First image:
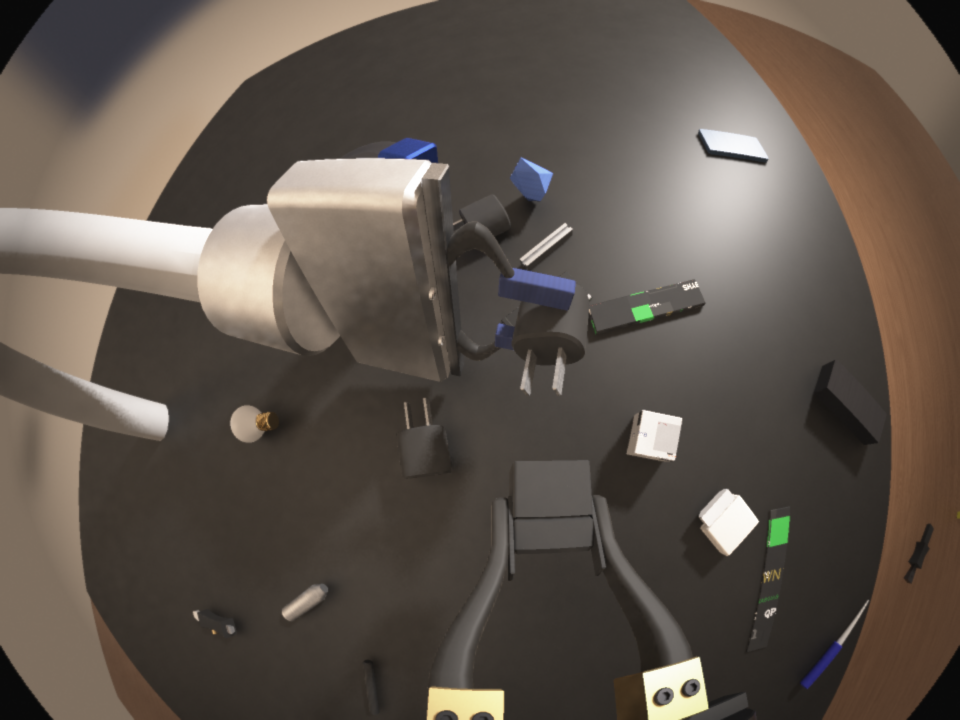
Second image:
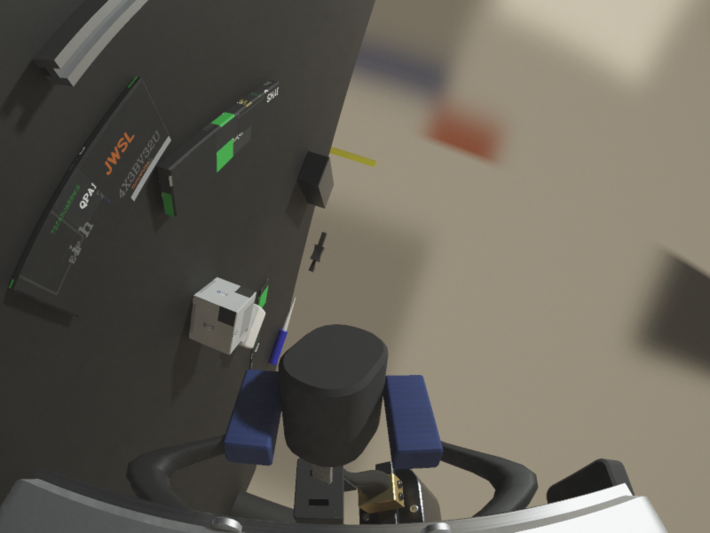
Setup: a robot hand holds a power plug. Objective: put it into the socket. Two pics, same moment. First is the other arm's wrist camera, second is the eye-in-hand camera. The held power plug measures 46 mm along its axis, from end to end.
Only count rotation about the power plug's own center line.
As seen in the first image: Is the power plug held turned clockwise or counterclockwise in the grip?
counterclockwise

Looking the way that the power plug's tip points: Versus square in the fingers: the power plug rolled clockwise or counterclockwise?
clockwise

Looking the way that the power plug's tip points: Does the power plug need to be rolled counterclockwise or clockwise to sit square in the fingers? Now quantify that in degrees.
counterclockwise, 28.5°

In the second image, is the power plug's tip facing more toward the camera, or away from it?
away

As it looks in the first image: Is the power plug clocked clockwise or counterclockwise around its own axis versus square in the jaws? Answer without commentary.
counterclockwise
